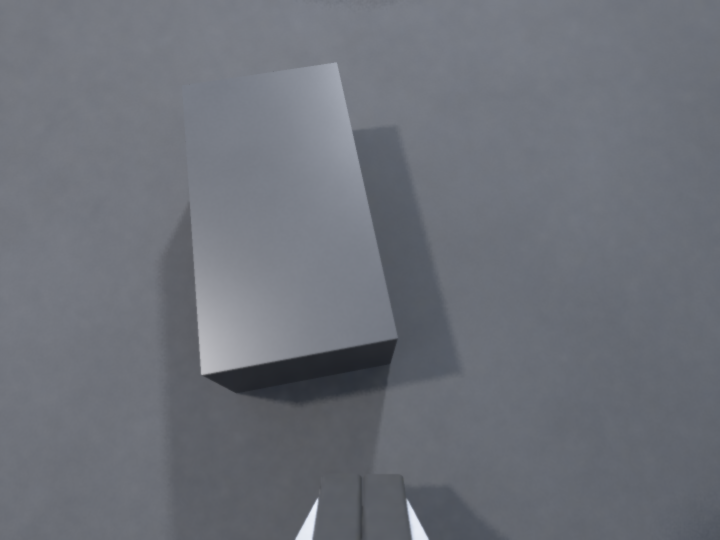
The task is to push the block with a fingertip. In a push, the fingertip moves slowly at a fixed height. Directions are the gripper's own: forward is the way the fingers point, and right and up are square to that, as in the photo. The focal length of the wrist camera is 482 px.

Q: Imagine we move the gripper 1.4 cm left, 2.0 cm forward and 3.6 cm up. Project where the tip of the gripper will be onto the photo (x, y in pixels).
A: [312, 326]

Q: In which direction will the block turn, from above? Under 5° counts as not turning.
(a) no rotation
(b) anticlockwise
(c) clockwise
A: a
